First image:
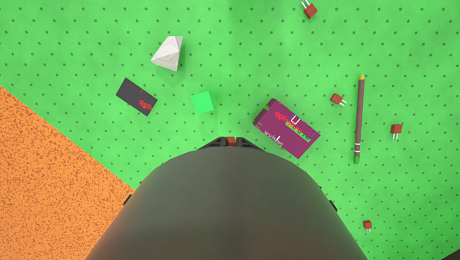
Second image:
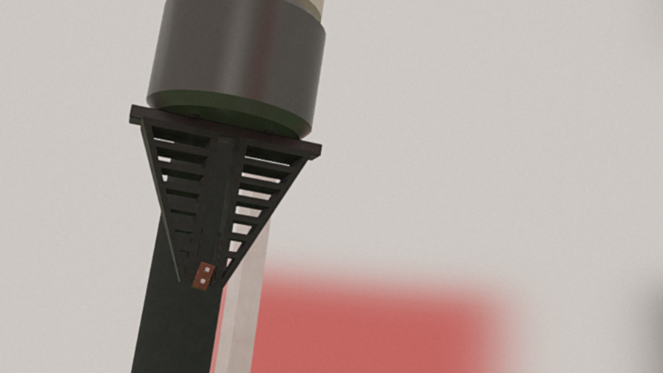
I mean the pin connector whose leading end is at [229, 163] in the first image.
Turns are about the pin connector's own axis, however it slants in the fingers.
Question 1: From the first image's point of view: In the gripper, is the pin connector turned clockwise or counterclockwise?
counterclockwise
